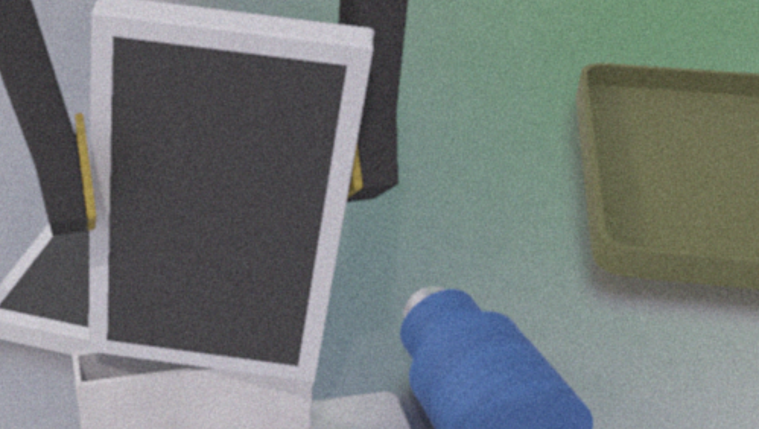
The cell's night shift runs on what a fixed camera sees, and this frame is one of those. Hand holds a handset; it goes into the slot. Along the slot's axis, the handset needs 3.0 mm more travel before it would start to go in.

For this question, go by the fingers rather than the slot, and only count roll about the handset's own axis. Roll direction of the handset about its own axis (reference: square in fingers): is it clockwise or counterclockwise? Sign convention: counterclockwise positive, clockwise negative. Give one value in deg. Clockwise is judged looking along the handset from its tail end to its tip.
-17

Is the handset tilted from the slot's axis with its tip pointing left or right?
left

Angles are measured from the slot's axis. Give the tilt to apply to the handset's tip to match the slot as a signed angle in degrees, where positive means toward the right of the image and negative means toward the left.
+5°

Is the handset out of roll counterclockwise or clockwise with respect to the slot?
clockwise

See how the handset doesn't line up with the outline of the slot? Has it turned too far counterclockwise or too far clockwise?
clockwise

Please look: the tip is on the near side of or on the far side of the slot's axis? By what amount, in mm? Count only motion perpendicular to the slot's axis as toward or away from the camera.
4.7 mm to the near side
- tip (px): (203, 356)
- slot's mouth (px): (192, 353)
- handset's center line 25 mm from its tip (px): (209, 282)
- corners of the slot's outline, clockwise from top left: (77, 354), (299, 326), (308, 352), (80, 382)
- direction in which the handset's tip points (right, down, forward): [-0.08, 0.77, 0.63]
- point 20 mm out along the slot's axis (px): (190, 296)
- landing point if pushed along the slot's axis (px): (203, 364)
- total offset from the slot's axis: 5.5 mm
